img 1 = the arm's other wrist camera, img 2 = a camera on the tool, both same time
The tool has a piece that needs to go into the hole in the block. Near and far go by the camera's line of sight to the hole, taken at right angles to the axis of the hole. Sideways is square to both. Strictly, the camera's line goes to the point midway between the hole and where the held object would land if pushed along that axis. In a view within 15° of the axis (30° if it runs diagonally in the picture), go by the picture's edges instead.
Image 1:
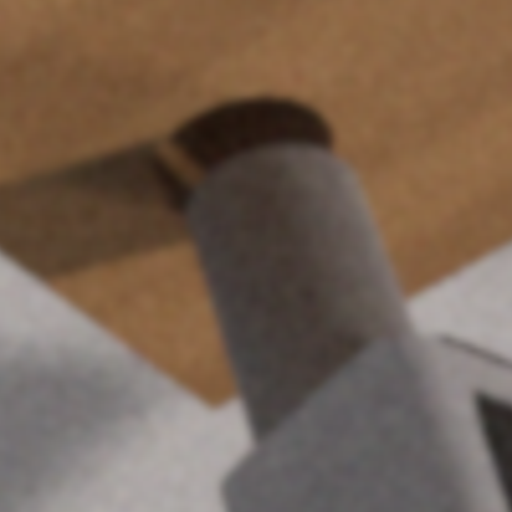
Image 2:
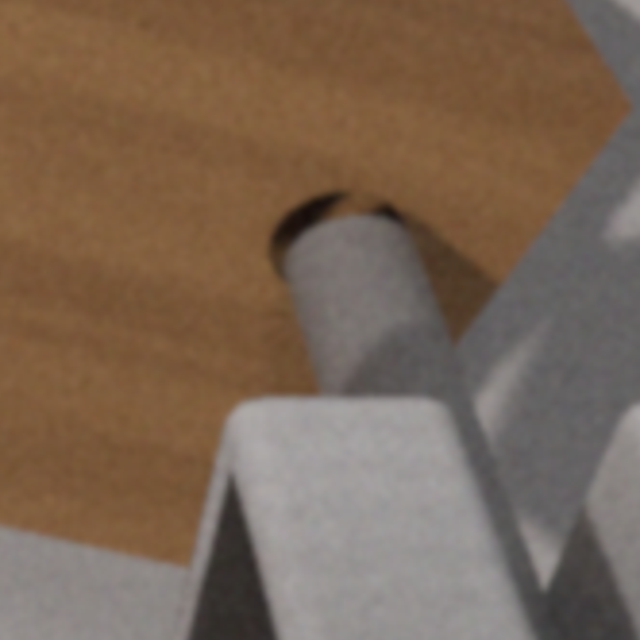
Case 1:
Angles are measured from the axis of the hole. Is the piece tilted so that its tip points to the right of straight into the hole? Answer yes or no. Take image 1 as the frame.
yes
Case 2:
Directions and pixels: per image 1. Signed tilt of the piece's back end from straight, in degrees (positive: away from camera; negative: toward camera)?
-4°
